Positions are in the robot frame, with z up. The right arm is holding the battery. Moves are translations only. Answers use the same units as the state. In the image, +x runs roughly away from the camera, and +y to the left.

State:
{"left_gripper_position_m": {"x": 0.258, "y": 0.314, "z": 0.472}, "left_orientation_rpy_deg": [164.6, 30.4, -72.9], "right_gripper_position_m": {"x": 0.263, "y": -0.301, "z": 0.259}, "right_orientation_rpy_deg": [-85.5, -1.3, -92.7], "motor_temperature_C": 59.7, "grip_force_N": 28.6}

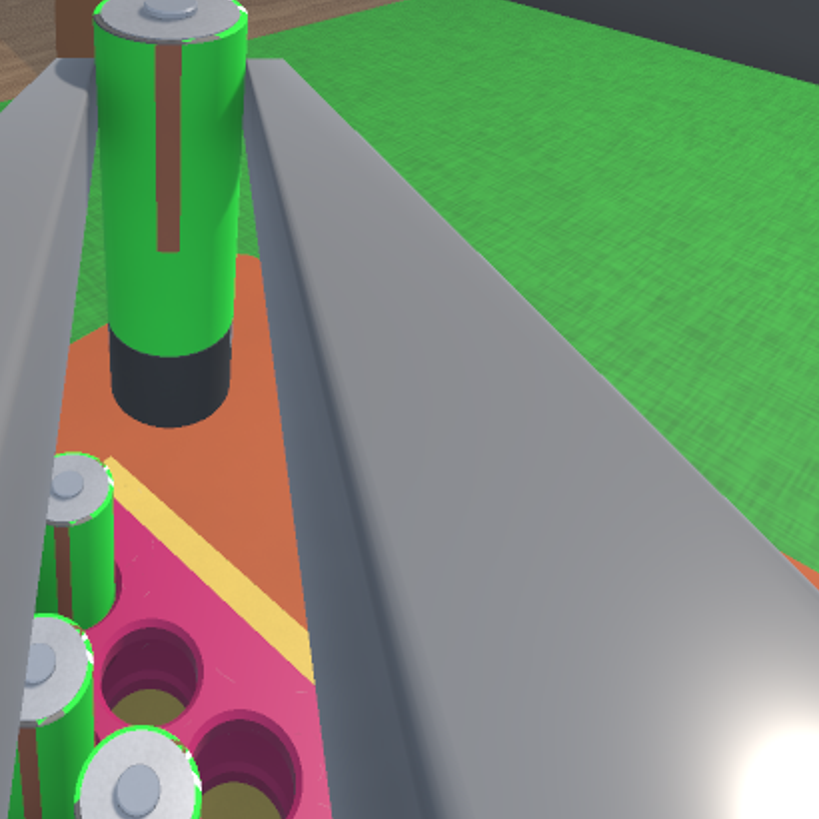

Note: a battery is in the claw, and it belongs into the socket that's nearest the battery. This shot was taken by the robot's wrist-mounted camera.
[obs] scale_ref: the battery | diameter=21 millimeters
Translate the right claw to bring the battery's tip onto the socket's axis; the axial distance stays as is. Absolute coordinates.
{"x": 0.268, "y": -0.298, "z": 0.259}
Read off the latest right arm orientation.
[-85.5, -1.3, -92.7]
